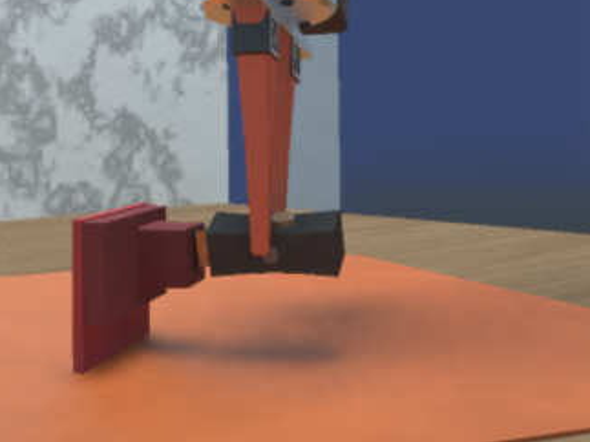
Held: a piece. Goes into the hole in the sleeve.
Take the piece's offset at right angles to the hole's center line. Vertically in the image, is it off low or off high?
High
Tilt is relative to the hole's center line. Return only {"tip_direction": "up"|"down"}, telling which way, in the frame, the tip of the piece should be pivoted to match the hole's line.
{"tip_direction": "up"}
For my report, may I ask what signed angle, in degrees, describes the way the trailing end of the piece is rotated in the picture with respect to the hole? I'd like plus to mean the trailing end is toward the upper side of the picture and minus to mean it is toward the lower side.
+2°
